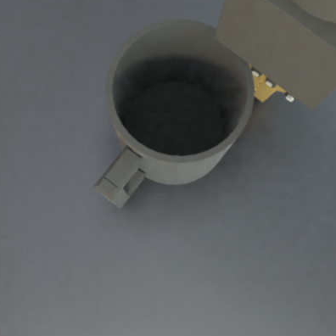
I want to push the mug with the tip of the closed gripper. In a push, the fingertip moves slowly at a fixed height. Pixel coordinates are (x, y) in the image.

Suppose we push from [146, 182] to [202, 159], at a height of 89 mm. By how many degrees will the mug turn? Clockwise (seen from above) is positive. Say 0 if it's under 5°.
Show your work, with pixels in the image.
In the image, it goes mostly right.
The center of mass is at [169, 123]. Projected to the push's height, it's at [171, 104].
The push's line passes below the center of mass.
Pushing right, below the center of mass, turns it counterclockwise.
Answer: -28
